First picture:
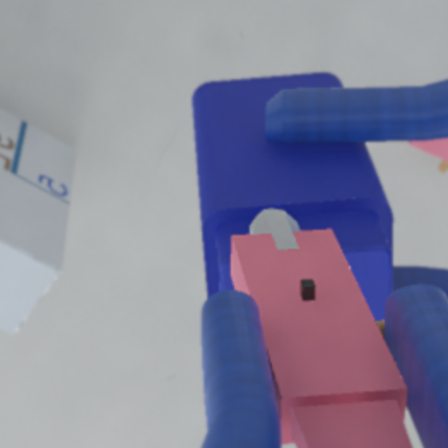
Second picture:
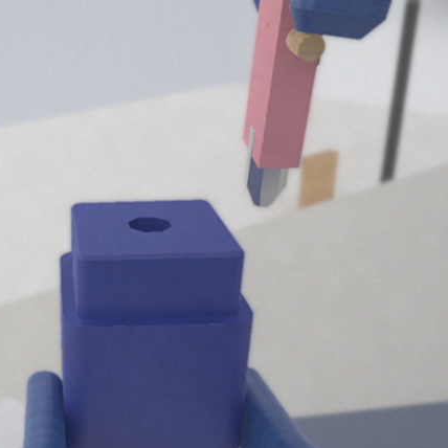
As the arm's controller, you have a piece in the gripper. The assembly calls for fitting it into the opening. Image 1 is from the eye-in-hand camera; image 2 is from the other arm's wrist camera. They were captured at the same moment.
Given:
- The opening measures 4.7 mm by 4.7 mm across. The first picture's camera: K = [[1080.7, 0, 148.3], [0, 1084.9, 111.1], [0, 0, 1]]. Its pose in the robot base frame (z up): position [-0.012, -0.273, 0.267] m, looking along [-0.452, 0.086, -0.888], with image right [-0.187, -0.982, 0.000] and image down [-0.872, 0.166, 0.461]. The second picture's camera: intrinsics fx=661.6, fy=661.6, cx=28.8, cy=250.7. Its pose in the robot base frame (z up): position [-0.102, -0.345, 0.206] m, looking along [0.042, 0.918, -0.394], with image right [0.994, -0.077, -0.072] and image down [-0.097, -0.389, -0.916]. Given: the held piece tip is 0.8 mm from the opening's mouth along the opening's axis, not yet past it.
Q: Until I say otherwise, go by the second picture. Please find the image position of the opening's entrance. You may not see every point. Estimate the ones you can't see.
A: [149, 224]

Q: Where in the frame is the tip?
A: [261, 203]

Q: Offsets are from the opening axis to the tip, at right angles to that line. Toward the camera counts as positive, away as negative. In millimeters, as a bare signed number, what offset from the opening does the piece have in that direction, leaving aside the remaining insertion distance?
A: -6.8

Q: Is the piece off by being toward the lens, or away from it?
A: Away from the lens, 6.8 mm.

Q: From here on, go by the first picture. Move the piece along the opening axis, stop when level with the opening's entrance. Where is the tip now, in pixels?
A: [267, 213]

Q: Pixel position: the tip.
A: [268, 218]

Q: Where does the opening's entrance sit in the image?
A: [308, 324]

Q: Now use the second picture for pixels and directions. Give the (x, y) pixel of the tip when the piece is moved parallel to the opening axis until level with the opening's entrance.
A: [260, 210]

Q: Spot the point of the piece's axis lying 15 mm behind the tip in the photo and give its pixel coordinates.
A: [280, 75]

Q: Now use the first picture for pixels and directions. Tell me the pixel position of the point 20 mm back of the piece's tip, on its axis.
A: [315, 343]

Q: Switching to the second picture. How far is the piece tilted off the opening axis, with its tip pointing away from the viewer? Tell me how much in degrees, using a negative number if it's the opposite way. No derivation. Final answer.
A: 5

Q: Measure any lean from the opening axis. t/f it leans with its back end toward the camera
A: true

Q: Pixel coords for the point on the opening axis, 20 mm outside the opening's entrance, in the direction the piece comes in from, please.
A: [156, 41]

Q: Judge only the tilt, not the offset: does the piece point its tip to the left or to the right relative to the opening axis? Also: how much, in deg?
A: 2 deg left

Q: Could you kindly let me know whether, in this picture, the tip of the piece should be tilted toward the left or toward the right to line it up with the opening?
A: The tip should be tilted toward the right.
